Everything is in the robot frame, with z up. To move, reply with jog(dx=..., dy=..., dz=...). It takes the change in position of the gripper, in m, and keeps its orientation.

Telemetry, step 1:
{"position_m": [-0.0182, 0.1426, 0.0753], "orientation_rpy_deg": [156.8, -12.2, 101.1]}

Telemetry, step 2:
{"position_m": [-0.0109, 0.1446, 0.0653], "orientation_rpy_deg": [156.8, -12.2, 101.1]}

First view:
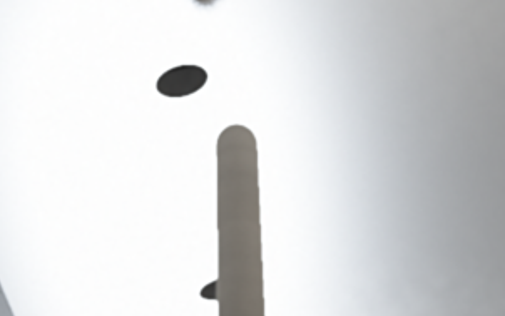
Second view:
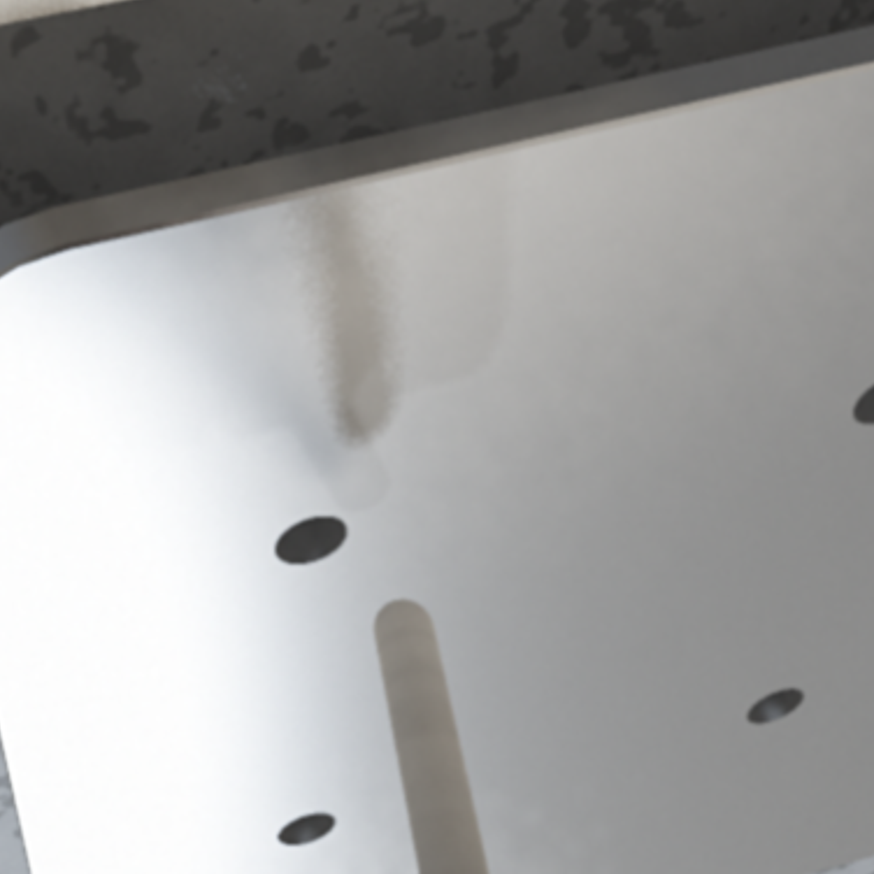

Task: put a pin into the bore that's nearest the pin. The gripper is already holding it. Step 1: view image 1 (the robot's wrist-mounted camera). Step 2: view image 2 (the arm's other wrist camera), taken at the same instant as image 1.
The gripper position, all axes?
[-0.0109, 0.1446, 0.0653]

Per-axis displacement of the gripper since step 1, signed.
[0.0073, 0.0020, -0.0100]

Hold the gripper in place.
jog(dx=0.0000, dy=0.0000, dz=0.0000)

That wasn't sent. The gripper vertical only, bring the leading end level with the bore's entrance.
jog(dx=0.0000, dy=0.0000, dz=-0.0088)
